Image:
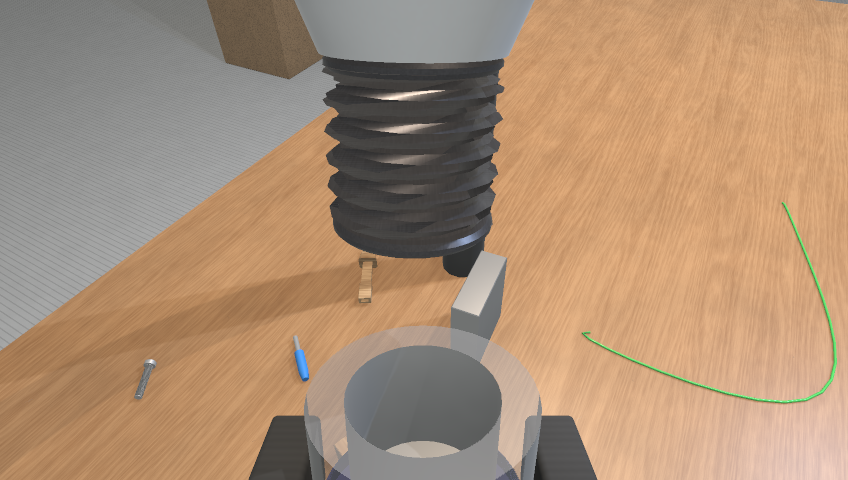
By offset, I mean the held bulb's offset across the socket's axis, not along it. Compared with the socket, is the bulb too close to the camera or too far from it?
Too far
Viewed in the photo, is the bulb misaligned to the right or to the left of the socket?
Left
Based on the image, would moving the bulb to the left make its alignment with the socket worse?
Yes
